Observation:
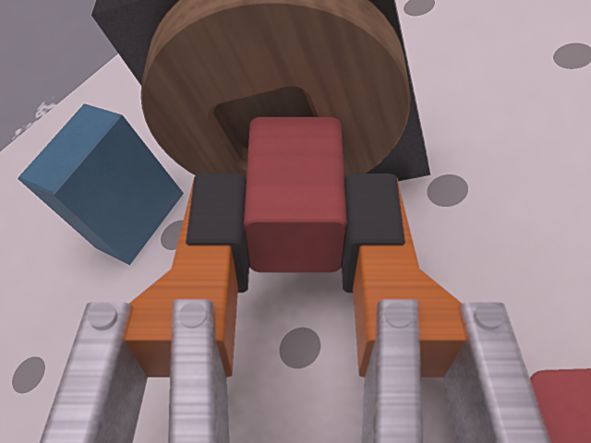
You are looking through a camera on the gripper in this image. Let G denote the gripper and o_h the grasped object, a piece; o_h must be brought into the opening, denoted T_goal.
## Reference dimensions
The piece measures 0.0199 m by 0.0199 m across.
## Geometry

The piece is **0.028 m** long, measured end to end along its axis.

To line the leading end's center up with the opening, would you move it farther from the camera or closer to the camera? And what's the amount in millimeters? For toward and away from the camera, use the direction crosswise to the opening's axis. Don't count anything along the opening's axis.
5 mm closer
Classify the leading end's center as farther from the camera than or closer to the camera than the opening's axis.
Farther
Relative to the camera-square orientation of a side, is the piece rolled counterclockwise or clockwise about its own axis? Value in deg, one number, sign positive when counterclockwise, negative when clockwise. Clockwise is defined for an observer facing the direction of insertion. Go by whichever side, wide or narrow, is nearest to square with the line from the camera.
0
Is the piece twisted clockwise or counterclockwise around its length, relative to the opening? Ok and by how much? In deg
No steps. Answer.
18° clockwise
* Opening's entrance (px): (270, 132)
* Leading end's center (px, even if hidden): (295, 146)
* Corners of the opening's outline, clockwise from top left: (208, 110), (300, 87), (327, 152), (244, 169)
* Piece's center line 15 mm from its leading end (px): (295, 199)
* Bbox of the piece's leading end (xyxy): [251, 117, 339, 173]
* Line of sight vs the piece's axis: 48°
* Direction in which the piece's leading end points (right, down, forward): [0.00, -0.82, 0.58]
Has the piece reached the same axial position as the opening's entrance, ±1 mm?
Yes
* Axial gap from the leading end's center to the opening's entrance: 0 mm
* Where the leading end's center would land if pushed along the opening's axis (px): (295, 146)
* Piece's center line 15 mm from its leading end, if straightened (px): (295, 199)
